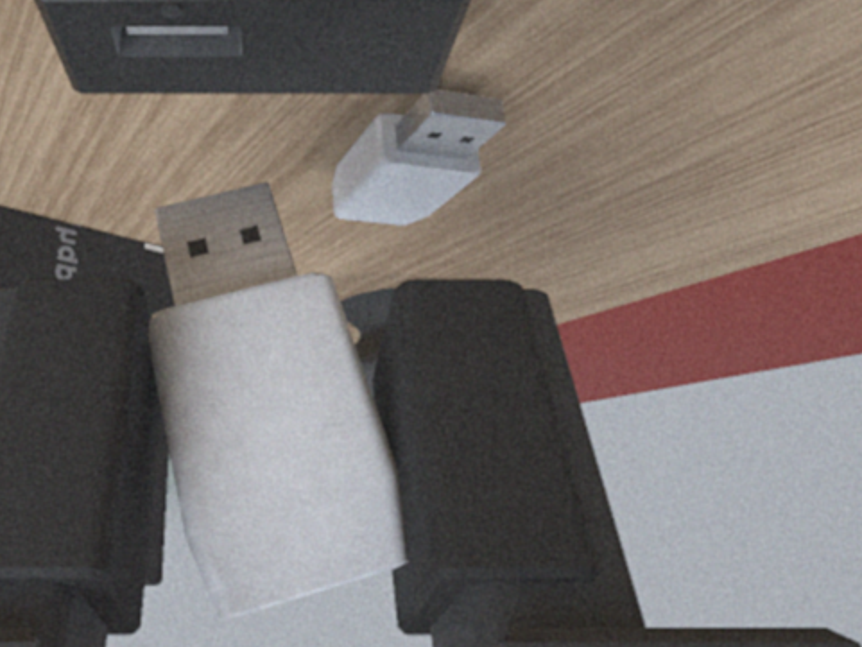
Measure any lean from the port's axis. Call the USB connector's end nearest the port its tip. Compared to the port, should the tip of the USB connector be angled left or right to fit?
Right.

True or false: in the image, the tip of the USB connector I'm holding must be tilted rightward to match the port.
True

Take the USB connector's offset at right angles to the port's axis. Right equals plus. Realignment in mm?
-4 mm

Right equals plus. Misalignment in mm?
4 mm

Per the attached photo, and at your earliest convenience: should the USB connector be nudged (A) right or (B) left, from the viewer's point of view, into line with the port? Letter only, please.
B

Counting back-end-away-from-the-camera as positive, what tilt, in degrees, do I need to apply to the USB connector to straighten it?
8 degrees

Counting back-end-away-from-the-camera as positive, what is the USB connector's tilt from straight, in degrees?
-8 degrees

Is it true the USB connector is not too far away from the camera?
No

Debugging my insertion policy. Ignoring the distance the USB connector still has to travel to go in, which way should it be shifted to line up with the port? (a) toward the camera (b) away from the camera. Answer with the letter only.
a
